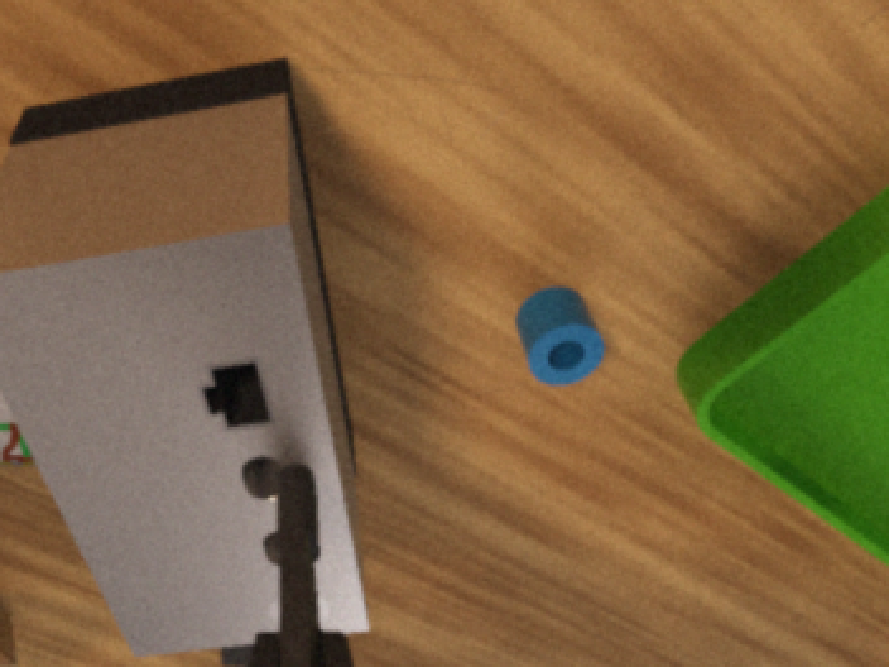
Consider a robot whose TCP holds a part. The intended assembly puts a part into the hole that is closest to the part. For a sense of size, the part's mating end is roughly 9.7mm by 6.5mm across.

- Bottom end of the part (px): (297, 483)
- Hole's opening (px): (264, 478)
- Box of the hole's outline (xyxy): [242, 457, 285, 499]
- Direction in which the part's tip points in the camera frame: [-0.01, -0.69, 0.72]
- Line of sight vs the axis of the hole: 44°

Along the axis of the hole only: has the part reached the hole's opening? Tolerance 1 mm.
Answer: Yes
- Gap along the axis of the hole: 0 mm
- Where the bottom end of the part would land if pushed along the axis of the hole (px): (297, 481)

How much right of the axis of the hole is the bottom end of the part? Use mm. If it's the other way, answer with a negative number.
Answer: 6

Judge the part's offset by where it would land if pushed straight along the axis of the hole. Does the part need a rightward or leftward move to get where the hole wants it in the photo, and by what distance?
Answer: Leftward, 6 mm

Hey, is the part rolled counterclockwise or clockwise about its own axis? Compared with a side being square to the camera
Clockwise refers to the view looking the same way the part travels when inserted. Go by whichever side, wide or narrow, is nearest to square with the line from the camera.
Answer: Counterclockwise
